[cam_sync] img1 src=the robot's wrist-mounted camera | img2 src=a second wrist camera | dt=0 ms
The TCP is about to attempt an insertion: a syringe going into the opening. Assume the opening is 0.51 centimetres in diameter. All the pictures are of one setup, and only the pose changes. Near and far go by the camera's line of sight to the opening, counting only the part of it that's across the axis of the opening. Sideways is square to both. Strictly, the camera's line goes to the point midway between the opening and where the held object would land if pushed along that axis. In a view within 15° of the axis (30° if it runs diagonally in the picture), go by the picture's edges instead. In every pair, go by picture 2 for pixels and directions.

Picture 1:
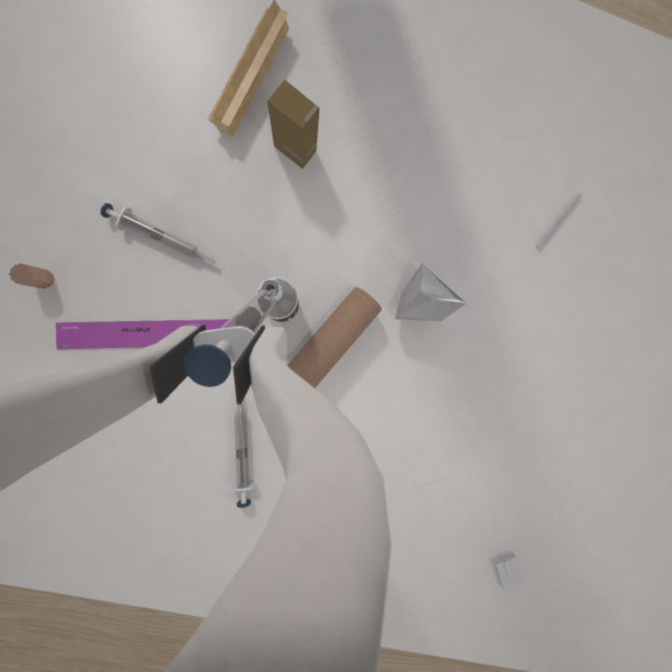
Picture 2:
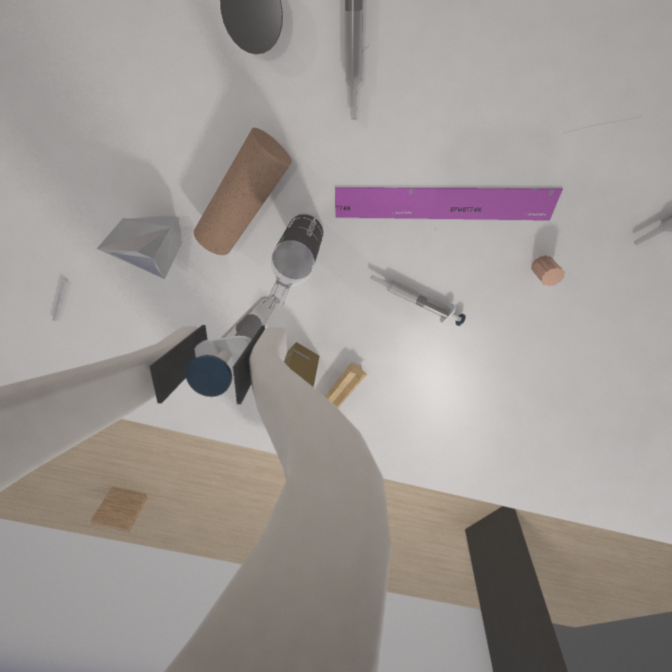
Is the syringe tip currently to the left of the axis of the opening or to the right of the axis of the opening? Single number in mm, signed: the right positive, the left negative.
-2
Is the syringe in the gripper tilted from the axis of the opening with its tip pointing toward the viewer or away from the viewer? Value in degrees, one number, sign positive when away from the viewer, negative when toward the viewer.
+20
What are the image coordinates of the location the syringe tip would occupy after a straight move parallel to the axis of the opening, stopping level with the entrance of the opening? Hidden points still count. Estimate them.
(273, 296)

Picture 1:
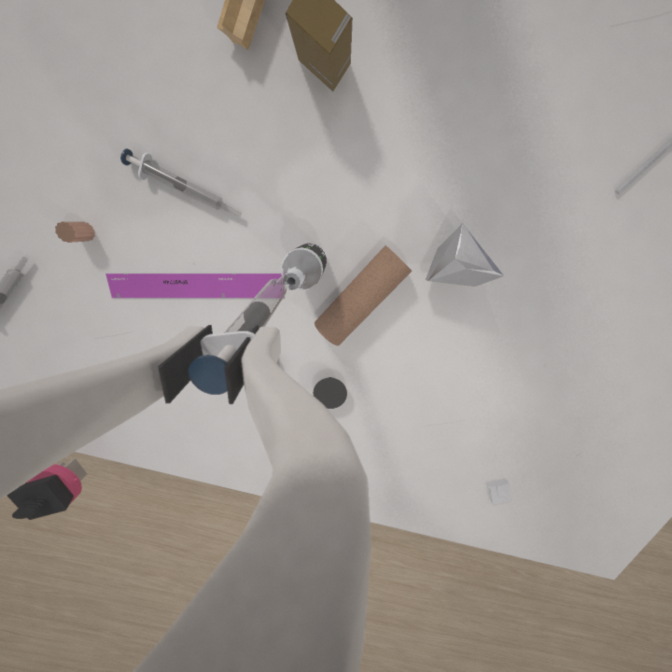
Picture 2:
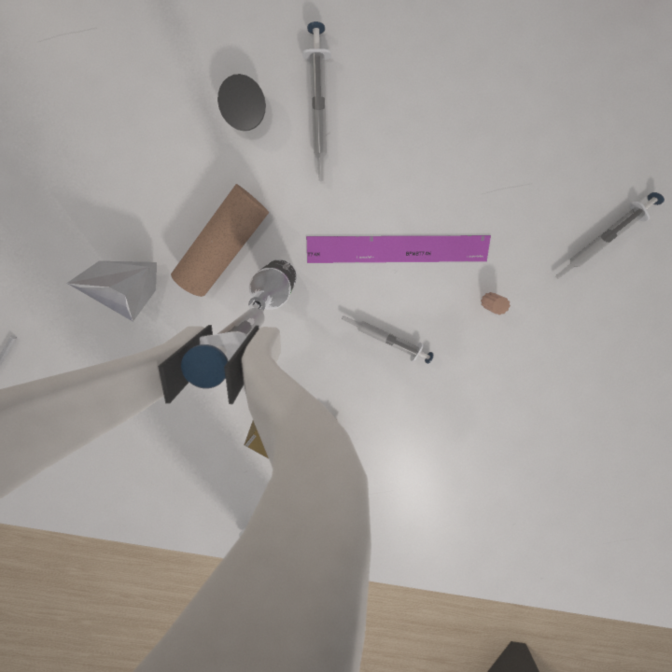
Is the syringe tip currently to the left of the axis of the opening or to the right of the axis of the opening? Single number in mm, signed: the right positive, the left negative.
+3
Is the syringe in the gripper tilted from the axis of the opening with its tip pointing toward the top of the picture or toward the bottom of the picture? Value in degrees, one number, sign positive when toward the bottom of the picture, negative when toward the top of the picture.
+7
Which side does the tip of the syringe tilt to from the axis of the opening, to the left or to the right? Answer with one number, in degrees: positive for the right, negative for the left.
-2
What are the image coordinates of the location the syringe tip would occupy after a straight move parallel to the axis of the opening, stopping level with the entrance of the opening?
(262, 309)

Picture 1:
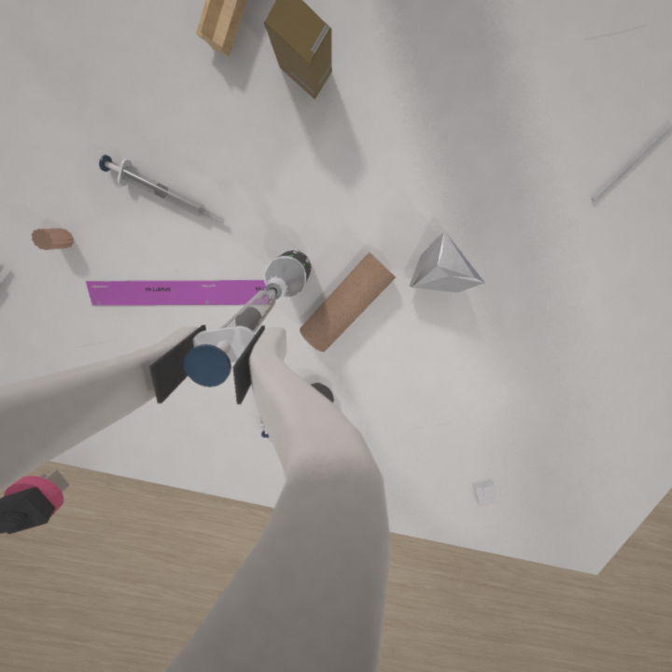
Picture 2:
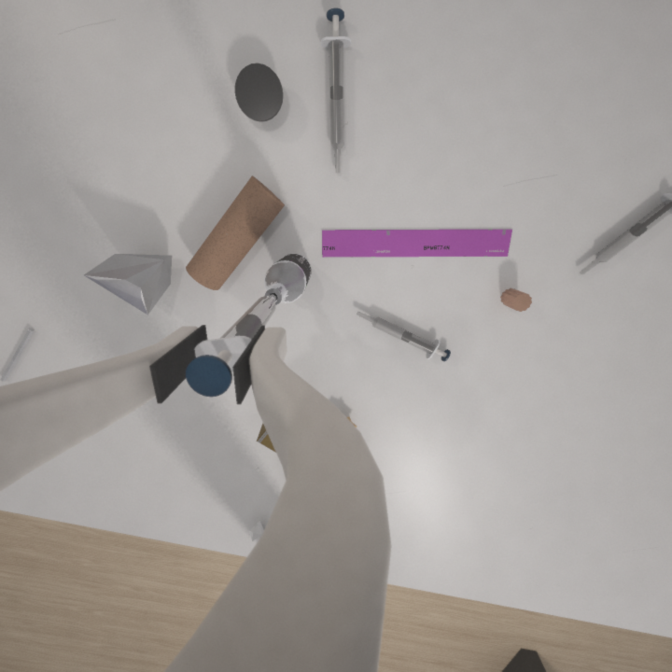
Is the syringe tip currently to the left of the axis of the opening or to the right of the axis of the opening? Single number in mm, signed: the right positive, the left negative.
0
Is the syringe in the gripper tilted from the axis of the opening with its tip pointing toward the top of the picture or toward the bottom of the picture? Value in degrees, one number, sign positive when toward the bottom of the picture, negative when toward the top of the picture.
0
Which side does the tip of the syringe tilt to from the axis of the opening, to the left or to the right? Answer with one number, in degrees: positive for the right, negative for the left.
0
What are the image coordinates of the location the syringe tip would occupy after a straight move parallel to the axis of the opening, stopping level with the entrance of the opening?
(273, 297)

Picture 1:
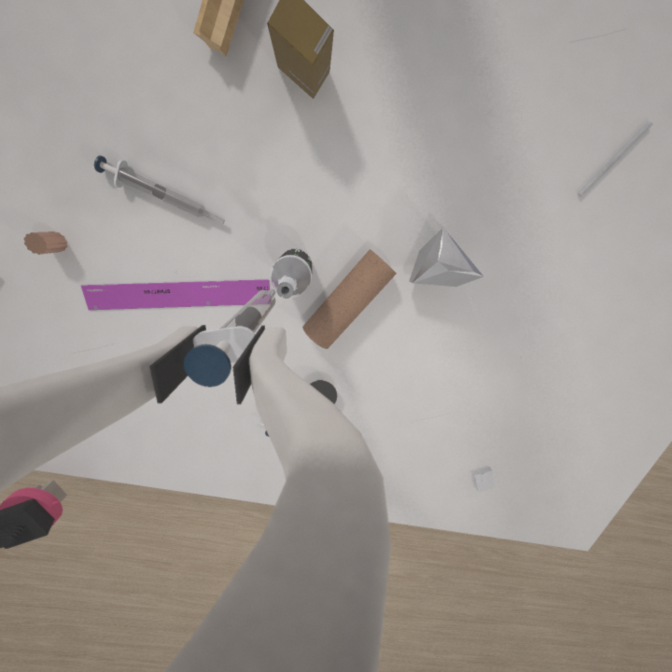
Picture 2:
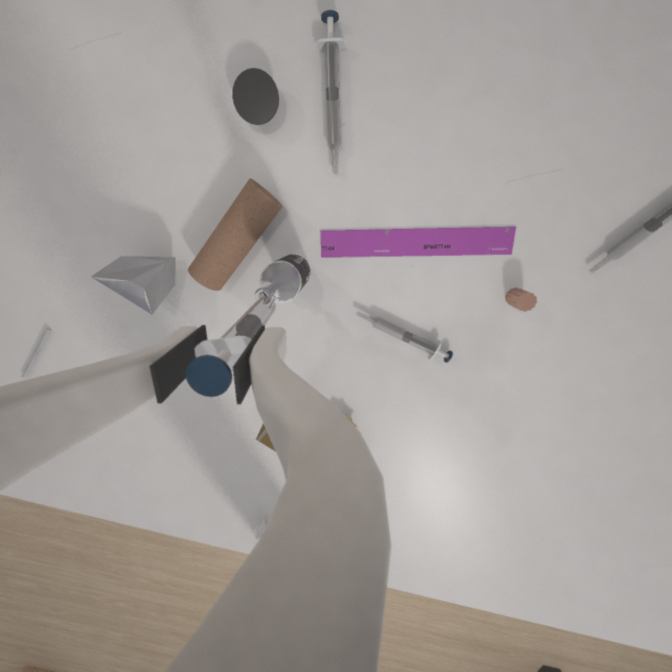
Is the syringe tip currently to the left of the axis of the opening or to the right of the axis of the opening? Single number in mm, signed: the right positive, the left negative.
+7
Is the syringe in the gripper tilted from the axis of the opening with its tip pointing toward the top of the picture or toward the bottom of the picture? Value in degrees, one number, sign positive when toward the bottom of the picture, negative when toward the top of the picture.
0
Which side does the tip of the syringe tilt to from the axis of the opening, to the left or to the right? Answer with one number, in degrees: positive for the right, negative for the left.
-3
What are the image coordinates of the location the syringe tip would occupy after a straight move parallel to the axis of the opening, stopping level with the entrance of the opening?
(274, 296)

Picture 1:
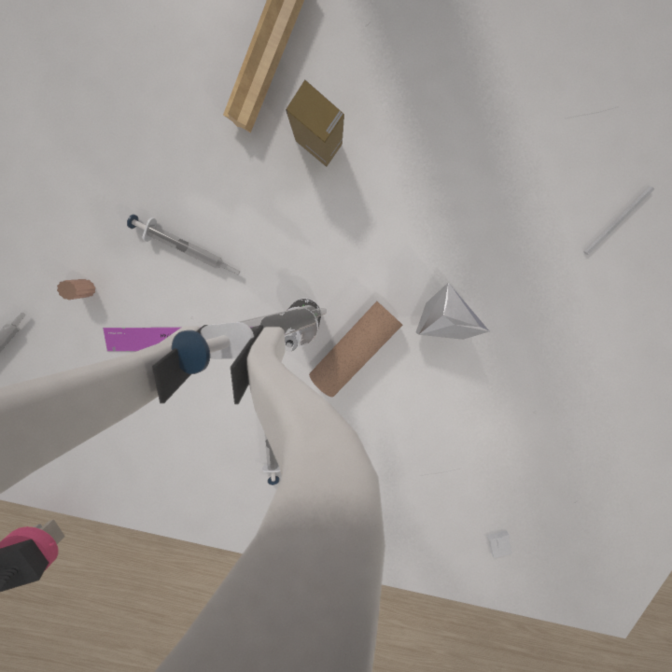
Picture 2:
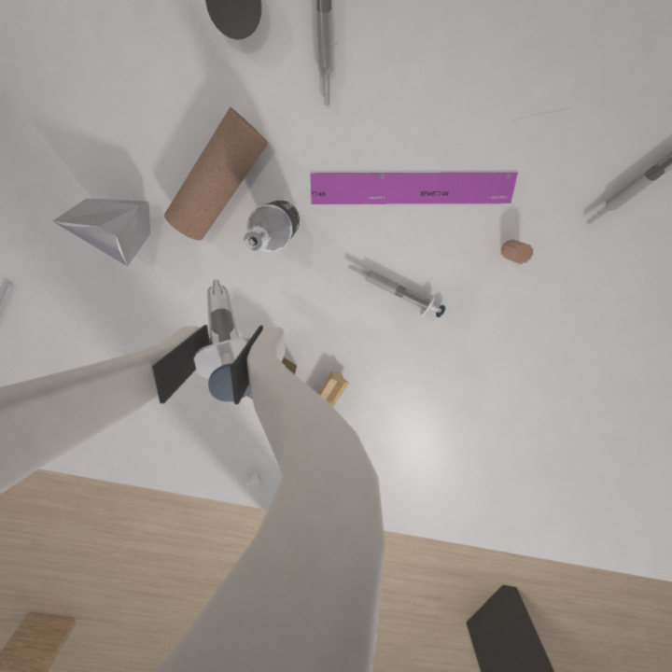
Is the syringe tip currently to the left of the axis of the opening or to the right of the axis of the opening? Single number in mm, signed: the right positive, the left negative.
-21
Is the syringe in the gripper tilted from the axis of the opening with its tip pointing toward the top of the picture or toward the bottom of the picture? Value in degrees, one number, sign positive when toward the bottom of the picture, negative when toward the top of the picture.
-2
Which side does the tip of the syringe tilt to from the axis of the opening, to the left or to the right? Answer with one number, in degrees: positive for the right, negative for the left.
-21
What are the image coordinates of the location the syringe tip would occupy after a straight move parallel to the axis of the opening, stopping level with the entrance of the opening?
(220, 279)
